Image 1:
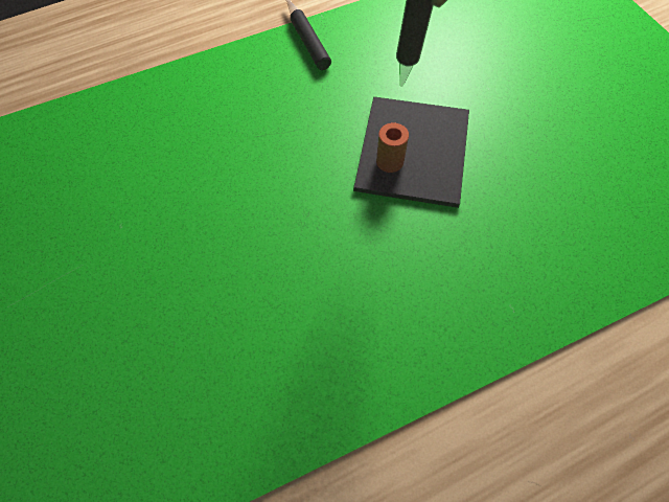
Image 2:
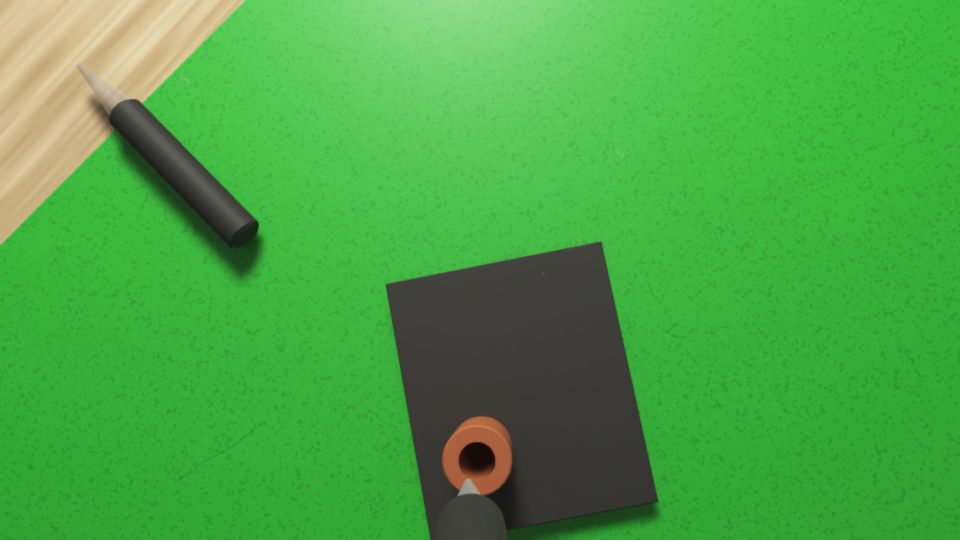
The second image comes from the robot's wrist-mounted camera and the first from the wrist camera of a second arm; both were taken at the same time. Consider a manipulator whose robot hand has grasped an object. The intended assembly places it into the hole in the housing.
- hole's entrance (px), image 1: (393, 134)
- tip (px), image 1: (401, 85)
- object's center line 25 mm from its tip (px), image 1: (408, 53)
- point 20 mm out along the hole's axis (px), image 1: (397, 110)
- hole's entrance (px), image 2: (477, 460)
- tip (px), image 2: (468, 483)
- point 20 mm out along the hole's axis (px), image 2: (472, 473)
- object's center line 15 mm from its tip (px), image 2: (469, 510)
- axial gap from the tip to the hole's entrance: 37.8 mm
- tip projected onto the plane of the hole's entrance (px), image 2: (477, 456)
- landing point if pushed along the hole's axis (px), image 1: (394, 132)
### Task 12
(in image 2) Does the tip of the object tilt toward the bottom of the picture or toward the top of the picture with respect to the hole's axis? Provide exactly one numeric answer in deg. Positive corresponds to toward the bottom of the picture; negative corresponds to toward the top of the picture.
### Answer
-8
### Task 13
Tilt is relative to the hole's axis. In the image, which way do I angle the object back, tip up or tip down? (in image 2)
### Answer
Tip down
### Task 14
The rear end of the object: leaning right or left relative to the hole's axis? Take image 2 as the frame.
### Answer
right
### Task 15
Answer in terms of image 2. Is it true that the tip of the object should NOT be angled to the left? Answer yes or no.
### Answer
yes
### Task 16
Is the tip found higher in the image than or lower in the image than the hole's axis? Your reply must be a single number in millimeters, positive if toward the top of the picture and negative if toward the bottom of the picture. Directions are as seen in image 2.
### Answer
1.1
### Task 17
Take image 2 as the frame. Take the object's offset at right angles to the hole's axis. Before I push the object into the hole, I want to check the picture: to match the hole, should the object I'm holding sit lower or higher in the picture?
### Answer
lower
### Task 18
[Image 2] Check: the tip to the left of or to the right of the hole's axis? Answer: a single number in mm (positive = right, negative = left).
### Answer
0.2
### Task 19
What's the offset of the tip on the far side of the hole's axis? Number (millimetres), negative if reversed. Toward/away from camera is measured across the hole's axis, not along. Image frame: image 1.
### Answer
1.0
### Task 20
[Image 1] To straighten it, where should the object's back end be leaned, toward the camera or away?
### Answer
It should be leaned away from the camera.
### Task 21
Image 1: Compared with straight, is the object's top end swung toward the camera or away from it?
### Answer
The top end is swung toward the camera.
